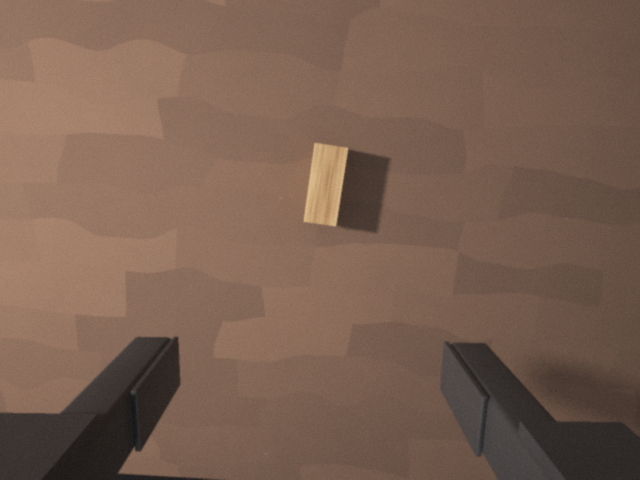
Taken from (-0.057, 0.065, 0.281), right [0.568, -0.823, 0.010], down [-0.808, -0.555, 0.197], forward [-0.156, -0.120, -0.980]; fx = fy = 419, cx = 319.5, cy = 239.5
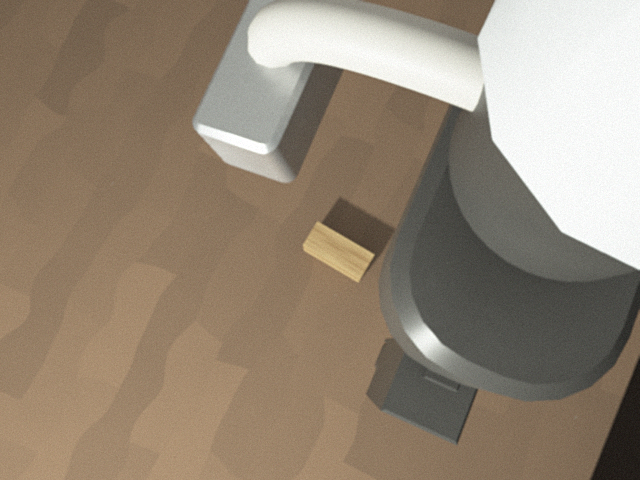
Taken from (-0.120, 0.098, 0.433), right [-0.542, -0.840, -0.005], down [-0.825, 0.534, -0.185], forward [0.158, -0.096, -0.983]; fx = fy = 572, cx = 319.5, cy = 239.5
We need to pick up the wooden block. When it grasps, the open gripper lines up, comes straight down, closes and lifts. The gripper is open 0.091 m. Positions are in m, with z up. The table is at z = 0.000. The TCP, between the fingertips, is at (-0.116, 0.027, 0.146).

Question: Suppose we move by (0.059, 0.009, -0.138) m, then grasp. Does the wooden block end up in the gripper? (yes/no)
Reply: yes

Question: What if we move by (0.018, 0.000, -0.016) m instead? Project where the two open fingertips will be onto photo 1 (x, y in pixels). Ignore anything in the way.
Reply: (218, 302) and (458, 307)

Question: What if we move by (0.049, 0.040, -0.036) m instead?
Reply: (185, 170) and (411, 176)
